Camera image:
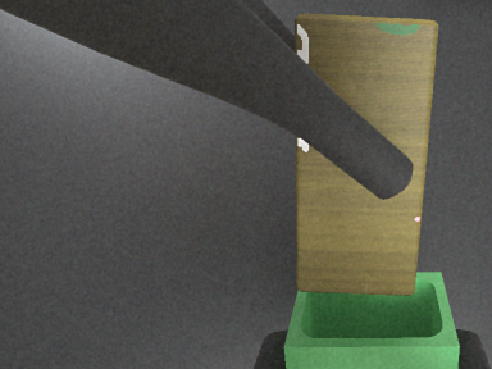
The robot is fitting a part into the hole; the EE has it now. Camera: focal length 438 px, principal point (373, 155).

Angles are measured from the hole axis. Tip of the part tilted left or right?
Left
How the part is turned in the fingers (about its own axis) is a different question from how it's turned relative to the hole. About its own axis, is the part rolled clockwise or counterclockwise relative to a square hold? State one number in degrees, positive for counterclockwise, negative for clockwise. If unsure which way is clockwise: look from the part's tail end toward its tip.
-16
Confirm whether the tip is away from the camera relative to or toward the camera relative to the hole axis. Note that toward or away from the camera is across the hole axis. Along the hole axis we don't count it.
Toward
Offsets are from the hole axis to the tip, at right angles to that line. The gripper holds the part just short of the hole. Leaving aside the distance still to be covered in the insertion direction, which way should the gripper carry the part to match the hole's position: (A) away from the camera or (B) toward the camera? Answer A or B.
A
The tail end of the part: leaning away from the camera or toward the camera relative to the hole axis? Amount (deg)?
Away, 2°
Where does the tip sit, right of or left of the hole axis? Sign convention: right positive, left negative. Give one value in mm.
-3
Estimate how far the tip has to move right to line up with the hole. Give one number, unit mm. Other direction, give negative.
+3
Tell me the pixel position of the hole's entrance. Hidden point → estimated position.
(371, 305)
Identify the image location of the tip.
(356, 276)
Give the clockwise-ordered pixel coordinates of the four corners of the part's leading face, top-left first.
(308, 259), (406, 263), (411, 295), (300, 291)
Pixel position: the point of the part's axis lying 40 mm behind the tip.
(365, 68)
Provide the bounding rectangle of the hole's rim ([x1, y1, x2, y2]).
[297, 278, 446, 338]
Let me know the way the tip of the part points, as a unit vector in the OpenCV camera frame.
[-0.05, 0.95, 0.31]
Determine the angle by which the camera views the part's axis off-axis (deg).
56°
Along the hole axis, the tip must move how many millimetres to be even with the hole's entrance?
8 mm
